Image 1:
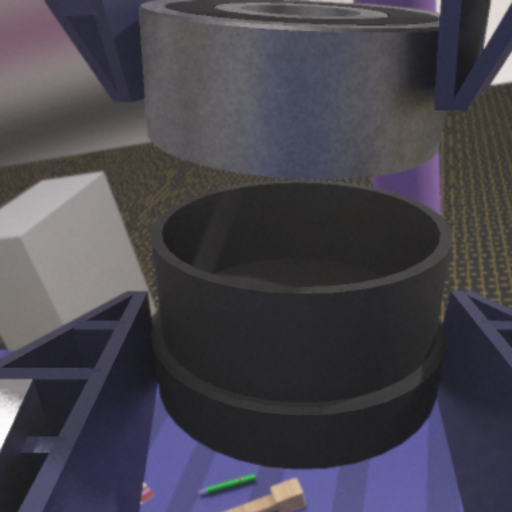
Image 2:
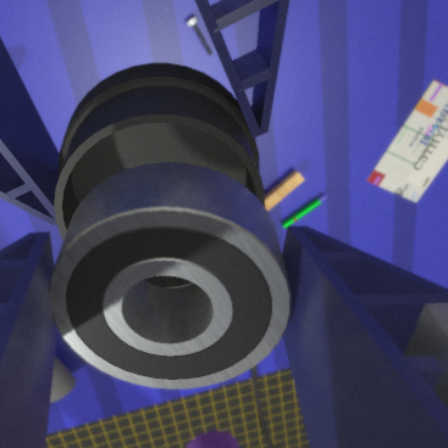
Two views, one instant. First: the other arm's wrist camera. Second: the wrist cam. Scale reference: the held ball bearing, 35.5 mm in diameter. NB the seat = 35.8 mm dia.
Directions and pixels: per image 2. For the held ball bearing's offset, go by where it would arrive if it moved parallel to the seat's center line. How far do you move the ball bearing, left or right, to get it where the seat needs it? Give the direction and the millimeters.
2 mm left
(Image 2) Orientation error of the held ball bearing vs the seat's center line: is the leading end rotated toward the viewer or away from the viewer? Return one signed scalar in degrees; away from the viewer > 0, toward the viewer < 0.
0.7
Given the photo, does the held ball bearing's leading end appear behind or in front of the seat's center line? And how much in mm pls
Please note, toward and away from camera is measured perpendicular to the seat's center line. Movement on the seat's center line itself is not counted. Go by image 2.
2 mm behind
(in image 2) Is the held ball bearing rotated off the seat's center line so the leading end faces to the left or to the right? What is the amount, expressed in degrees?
3.8° right
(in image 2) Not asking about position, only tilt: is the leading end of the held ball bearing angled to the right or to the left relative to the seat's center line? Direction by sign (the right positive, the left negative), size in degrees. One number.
3.8
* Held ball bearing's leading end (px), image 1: (292, 131)
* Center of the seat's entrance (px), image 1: (298, 224)
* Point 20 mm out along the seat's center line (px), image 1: (302, 56)
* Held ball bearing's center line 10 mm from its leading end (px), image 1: (298, 41)
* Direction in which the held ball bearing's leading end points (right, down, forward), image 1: [-0.04, 0.83, 0.55]
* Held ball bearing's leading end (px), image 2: (170, 257)
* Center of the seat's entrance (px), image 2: (158, 214)
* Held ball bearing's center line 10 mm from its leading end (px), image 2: (167, 297)
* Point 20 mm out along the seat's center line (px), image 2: (160, 284)
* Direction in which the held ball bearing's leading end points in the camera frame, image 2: [0.10, -0.57, 0.82]
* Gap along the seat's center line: 11 mm
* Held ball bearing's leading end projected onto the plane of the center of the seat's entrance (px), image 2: (168, 221)
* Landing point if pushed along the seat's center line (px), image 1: (290, 218)
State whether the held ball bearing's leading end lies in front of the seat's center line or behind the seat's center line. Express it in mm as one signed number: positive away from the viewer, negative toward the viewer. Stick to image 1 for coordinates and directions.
2
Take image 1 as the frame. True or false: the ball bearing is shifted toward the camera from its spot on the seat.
False
